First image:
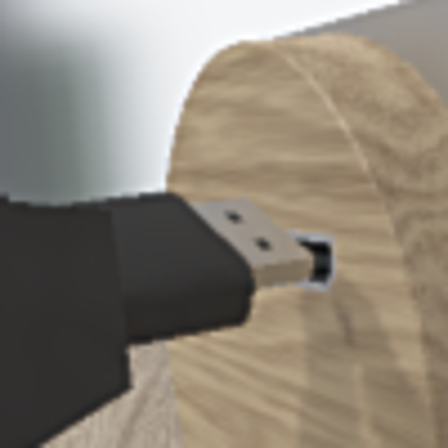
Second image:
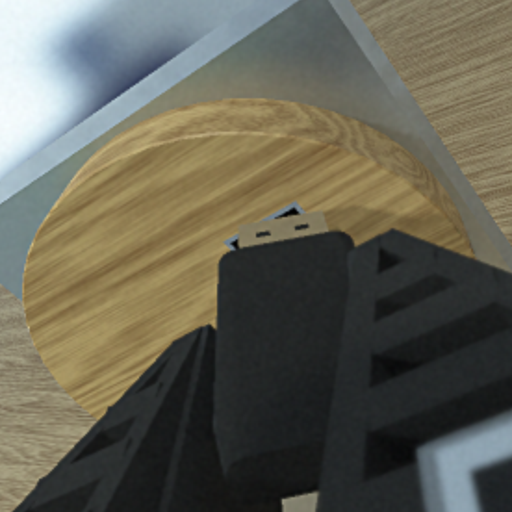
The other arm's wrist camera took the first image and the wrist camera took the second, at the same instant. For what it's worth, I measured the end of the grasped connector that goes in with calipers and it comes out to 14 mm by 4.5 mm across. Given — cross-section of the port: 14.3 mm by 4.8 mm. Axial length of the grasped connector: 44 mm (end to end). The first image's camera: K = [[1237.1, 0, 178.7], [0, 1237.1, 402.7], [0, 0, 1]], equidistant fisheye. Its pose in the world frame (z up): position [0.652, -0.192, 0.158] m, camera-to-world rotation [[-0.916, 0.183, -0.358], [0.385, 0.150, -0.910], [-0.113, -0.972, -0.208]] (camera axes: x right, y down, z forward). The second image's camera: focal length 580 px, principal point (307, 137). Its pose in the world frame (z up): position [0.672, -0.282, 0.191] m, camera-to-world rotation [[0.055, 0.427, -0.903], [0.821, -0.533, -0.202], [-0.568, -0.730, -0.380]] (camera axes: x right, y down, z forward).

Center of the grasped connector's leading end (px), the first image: (278, 243)
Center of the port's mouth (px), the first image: (307, 260)
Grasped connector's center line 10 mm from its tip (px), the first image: (199, 256)
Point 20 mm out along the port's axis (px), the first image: (141, 284)
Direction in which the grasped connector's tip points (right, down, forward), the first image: [0.88, -0.19, 0.44]
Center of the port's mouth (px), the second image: (269, 234)
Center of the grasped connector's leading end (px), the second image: (282, 228)
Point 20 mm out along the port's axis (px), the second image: (258, 317)
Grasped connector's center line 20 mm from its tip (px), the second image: (295, 306)
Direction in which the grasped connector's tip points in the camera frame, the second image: [-0.13, -0.38, 0.92]
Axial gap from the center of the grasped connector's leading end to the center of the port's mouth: 5.4 mm
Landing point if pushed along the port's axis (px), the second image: (284, 209)
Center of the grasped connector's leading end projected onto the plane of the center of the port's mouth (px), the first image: (323, 237)
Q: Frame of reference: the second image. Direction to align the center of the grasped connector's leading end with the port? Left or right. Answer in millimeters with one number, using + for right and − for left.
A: -2.1
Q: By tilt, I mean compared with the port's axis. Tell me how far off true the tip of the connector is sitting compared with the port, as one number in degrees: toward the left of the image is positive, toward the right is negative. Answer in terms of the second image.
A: 8°
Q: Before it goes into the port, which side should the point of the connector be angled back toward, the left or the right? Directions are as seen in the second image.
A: It should be angled back toward the right.
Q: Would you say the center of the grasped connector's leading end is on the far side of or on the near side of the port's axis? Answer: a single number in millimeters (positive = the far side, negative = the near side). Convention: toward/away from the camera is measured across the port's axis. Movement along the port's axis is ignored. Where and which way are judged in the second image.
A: -5.7
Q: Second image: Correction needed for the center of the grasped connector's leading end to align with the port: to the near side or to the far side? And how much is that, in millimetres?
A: Far side, 5.7 mm
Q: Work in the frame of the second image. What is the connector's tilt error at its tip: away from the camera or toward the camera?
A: The tip is off by 7° away from the camera.
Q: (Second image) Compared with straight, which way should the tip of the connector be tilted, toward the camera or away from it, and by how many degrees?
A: Toward the camera, 7°
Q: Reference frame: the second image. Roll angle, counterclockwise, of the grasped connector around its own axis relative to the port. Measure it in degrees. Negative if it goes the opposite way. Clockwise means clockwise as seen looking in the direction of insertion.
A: -27
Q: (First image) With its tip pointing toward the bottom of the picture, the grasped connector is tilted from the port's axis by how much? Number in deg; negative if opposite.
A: -1
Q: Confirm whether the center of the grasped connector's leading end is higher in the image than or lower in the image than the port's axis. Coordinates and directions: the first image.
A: Higher
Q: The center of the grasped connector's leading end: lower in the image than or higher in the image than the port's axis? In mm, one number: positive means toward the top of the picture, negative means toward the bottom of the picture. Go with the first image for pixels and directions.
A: 2.3
